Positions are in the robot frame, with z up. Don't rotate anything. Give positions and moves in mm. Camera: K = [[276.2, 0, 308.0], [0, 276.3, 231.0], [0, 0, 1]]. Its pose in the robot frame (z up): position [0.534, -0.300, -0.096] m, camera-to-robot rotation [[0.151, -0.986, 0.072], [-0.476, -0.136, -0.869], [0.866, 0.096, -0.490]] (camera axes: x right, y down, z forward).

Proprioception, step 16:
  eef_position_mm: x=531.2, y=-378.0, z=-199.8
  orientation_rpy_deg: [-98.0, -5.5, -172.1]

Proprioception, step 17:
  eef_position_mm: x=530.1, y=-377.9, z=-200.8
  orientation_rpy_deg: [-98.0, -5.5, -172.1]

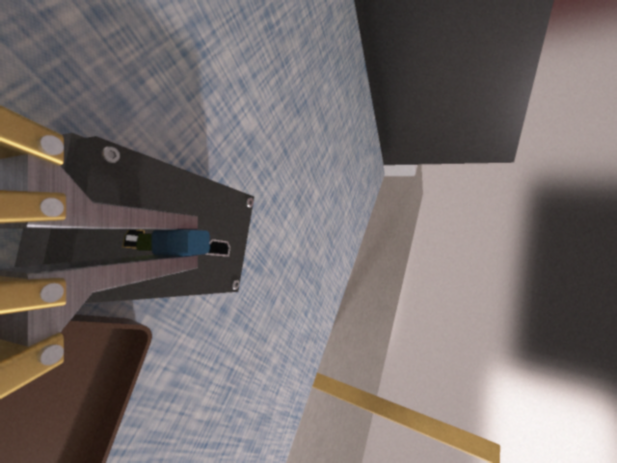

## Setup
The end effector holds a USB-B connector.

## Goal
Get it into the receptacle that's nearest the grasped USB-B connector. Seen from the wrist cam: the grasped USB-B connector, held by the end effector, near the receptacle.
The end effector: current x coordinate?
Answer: 530.1
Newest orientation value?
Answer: [-98.0, -5.5, -172.1]
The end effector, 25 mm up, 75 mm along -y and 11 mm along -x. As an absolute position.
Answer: x=519.1, y=-452.9, z=-175.8
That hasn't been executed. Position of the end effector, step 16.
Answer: x=531.2, y=-378.0, z=-199.8
